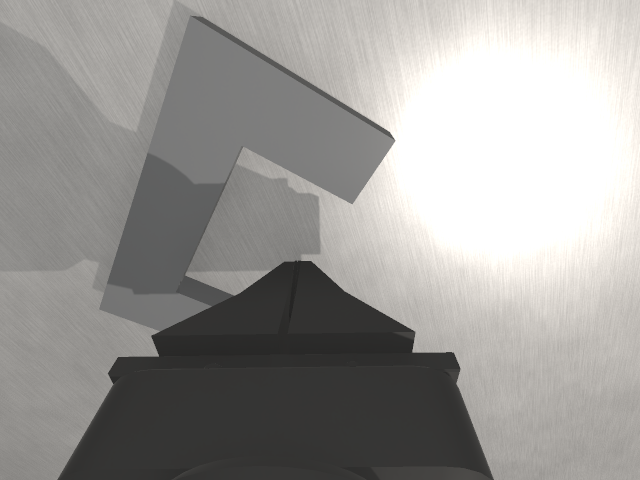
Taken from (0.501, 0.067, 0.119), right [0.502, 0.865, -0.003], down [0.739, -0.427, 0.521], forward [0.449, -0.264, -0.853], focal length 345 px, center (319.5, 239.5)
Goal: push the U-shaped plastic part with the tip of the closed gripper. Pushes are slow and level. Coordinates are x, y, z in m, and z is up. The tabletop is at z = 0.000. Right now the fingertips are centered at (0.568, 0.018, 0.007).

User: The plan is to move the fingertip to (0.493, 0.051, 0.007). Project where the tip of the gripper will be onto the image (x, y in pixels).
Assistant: (257, 38)

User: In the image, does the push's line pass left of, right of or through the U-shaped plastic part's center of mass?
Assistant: Right of it

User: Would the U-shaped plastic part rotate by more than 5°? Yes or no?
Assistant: Yes
